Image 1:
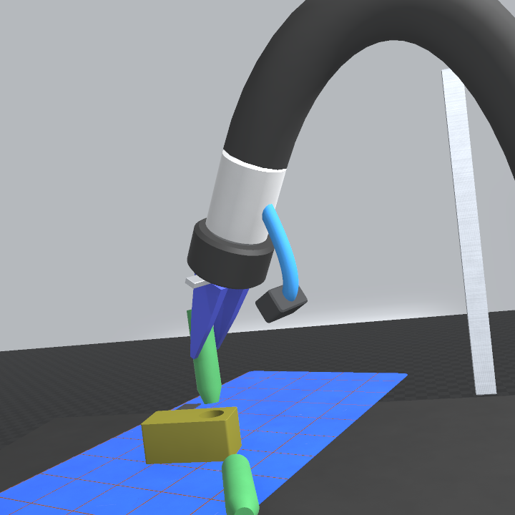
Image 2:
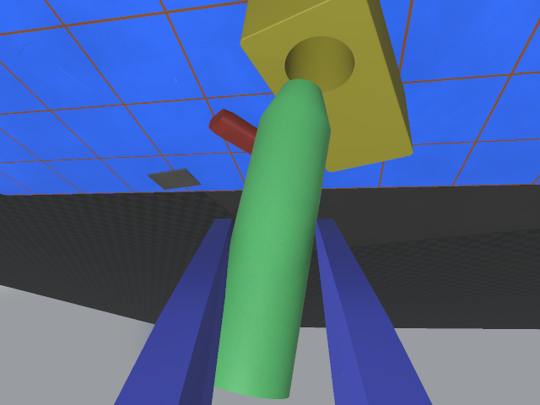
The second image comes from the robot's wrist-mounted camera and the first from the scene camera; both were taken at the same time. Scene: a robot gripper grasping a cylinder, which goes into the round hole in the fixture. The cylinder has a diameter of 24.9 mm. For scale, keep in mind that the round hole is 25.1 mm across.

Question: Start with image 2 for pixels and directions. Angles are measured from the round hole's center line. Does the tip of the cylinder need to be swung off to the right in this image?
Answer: No.
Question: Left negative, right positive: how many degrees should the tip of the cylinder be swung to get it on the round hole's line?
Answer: -7.2°
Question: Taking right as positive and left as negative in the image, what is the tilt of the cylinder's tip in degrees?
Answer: 7.2°
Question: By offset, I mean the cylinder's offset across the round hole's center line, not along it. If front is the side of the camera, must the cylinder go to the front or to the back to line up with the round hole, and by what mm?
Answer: To the front, 3.5 mm.
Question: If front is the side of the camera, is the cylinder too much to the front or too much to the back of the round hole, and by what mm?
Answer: Too much to the back, 3.5 mm.
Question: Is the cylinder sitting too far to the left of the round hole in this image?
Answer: Yes
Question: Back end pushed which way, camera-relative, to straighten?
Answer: Toward the camera.
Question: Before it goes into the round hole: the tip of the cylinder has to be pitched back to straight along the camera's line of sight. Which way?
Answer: Away from the lens
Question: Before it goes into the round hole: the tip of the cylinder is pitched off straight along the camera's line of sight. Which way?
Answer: Toward the lens
